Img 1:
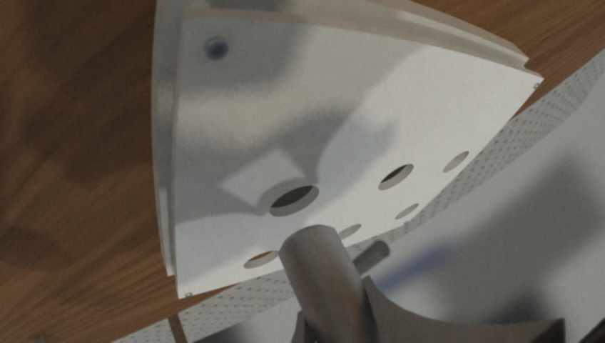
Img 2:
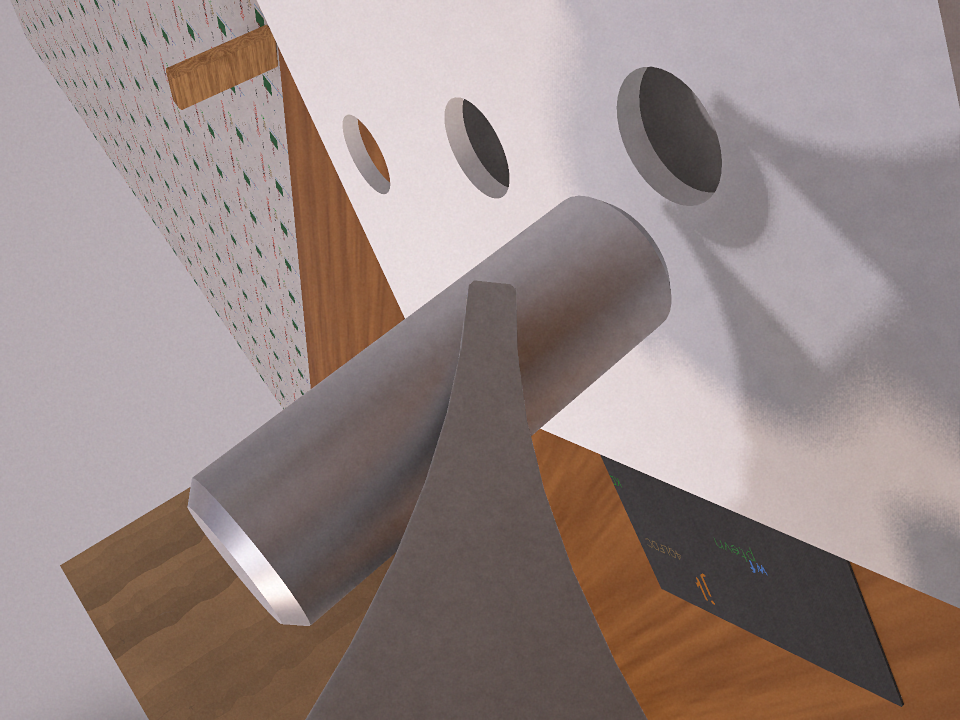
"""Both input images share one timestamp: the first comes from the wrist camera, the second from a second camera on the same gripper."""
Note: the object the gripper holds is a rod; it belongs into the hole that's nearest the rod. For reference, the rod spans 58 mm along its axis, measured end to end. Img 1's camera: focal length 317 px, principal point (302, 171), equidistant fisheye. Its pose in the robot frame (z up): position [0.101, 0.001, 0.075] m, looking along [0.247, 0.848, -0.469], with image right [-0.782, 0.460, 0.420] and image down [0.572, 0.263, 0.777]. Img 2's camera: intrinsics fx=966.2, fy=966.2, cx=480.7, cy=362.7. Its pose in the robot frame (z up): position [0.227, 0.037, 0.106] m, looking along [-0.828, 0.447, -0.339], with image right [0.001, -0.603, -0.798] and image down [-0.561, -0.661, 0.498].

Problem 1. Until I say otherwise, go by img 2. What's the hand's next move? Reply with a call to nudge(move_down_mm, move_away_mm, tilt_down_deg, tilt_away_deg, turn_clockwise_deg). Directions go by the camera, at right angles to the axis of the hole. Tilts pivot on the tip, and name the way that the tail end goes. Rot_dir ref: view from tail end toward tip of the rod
nudge(-9.8, 4.4, -6, 2, 0)
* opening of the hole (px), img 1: (294, 201)
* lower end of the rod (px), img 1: (305, 238)
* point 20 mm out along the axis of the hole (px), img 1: (319, 250)
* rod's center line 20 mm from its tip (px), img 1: (332, 296)
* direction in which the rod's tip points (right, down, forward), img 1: [-0.39, -0.73, 0.56]
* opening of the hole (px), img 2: (666, 138)
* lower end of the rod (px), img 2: (621, 255)
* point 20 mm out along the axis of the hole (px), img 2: (549, 205)
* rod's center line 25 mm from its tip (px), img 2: (472, 374)
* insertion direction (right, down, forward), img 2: [0.80, -0.50, 0.34]
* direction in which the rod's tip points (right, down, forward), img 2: [0.73, -0.58, 0.37]
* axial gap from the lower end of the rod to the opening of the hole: 17 mm
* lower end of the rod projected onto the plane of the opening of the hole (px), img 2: (721, 193)
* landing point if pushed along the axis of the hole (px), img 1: (282, 193)
